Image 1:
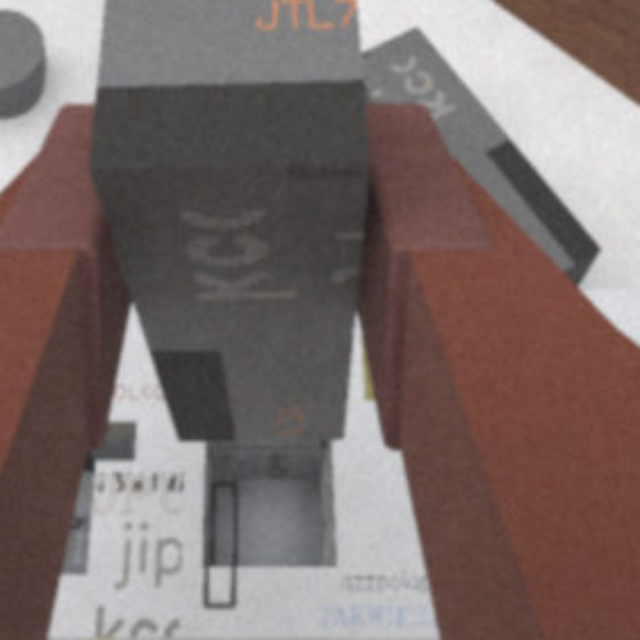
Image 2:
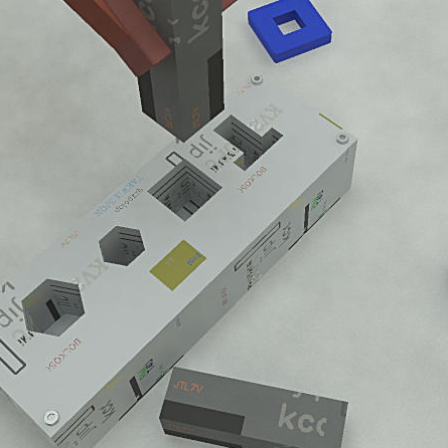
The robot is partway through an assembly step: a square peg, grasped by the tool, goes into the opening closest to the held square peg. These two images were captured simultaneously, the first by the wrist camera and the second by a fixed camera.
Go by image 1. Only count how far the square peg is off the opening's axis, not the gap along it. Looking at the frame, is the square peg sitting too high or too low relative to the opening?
Too high

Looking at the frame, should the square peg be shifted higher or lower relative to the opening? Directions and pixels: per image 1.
Lower

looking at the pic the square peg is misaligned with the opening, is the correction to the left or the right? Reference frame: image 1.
to the right

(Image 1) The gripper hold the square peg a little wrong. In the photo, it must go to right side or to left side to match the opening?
Right side

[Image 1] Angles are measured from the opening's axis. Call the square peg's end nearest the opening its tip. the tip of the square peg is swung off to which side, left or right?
right

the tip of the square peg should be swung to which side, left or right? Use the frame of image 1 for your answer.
left

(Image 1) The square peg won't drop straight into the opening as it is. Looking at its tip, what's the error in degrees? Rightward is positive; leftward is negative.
+3°
